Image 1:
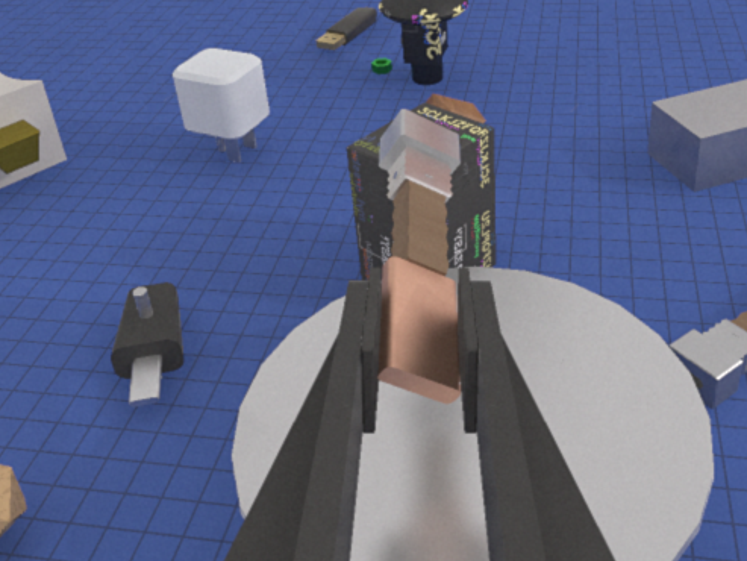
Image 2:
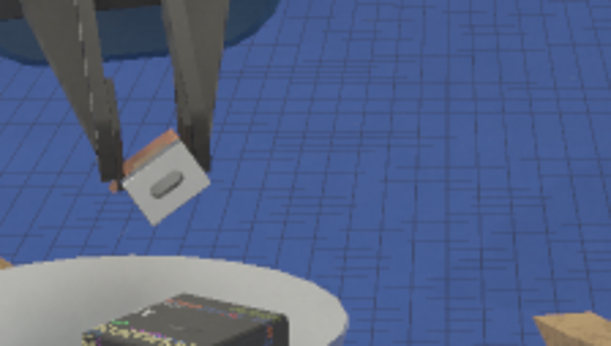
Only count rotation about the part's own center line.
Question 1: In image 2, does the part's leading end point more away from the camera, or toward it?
toward
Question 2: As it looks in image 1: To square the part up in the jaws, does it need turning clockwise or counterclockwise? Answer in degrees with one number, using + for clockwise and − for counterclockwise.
-31
